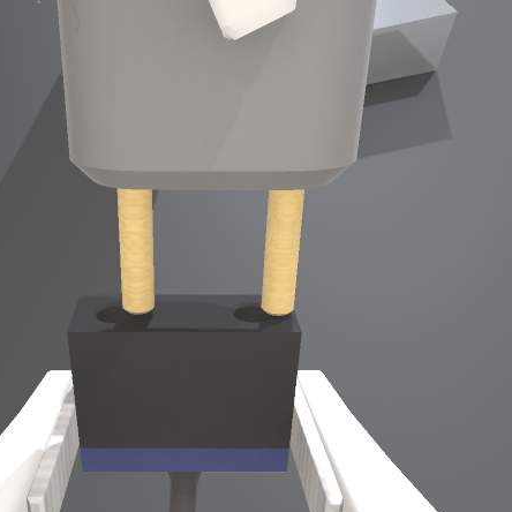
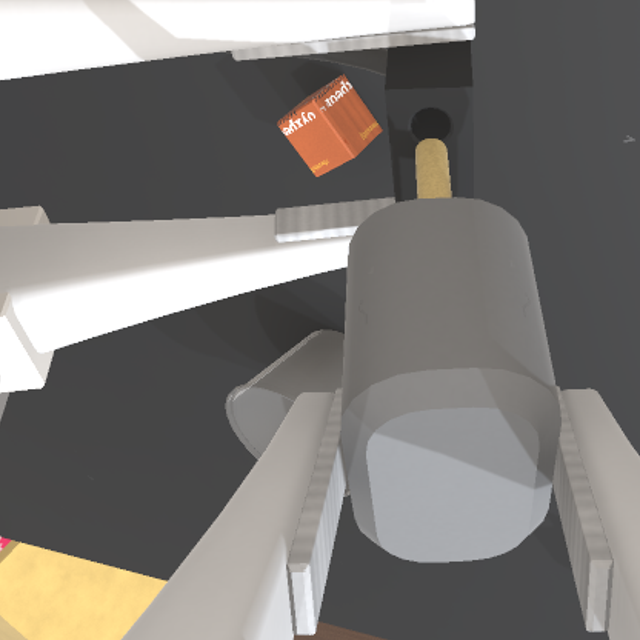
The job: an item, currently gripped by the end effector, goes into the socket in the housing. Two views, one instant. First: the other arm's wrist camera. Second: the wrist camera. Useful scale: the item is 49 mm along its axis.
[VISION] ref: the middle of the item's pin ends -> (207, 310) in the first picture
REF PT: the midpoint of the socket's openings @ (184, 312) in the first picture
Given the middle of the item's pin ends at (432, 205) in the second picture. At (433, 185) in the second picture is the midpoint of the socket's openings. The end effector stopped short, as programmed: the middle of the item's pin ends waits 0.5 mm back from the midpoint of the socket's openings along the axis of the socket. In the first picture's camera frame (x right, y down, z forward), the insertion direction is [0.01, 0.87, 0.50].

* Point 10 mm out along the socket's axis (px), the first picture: (184, 243)
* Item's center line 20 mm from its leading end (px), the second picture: (439, 300)
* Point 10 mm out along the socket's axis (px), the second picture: (433, 229)
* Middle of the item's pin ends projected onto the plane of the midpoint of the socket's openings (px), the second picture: (432, 203)
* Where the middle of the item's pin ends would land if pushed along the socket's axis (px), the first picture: (207, 313)
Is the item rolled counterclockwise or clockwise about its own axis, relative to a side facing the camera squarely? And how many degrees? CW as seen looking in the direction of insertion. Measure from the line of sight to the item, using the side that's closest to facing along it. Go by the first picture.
1° counterclockwise
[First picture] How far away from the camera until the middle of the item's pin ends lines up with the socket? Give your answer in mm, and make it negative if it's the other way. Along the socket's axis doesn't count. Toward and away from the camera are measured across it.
0
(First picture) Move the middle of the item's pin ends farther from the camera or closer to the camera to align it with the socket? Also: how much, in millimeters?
0 mm
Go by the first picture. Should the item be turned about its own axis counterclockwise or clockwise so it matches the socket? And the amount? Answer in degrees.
1° counterclockwise
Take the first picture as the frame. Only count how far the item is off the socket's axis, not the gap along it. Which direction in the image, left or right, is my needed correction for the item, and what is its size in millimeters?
Left, 3 mm
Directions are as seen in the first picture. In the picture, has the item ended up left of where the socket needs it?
No
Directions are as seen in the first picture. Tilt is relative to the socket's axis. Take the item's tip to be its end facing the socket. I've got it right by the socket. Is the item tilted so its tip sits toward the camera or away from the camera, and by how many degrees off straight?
Tip toward the camera, 3°
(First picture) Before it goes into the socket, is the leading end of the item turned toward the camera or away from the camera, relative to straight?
toward
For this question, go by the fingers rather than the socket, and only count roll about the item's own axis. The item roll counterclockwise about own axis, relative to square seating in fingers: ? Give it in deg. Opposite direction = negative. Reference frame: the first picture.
0
